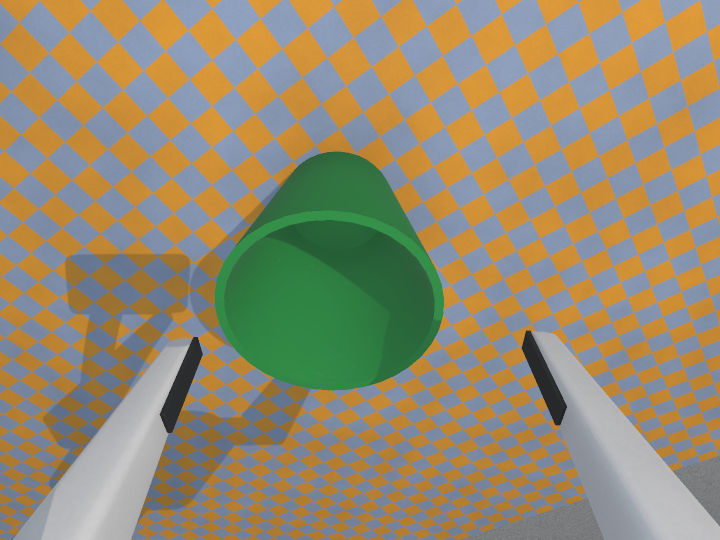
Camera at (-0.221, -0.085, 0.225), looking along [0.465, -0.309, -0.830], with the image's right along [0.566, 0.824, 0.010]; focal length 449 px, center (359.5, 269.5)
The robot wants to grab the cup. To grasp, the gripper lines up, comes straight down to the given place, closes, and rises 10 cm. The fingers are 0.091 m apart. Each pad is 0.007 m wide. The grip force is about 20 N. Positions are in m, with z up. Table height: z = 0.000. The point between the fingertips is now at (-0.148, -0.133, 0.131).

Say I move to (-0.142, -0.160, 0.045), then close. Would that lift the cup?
No.

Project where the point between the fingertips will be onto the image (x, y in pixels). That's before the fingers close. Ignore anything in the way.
(319, 246)
